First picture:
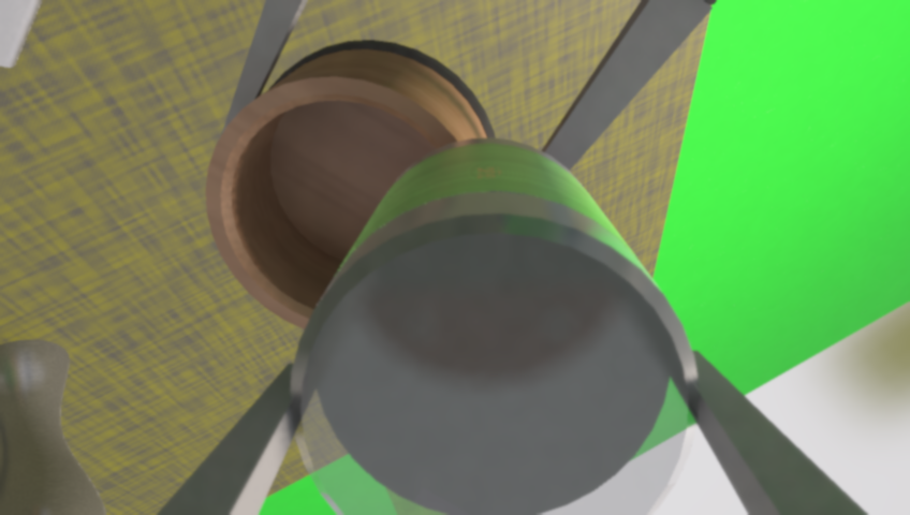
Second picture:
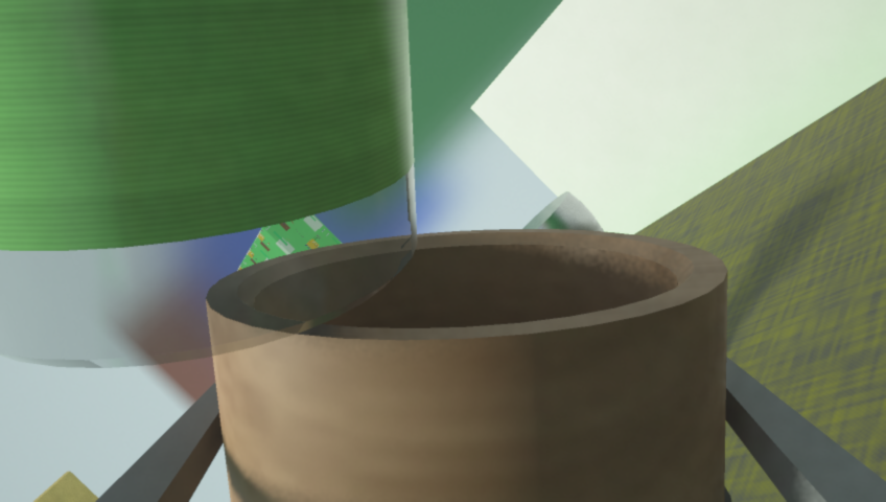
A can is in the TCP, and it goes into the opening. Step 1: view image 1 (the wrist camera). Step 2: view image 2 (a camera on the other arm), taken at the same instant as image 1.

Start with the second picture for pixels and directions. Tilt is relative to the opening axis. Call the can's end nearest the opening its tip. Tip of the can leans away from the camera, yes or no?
Yes
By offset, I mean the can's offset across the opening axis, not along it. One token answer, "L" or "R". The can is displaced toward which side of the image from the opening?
L
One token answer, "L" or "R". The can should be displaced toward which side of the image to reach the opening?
R
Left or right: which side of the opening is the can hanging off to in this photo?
left
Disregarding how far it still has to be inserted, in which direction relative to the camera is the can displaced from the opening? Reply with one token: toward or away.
toward
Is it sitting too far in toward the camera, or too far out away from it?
Too far in toward the camera
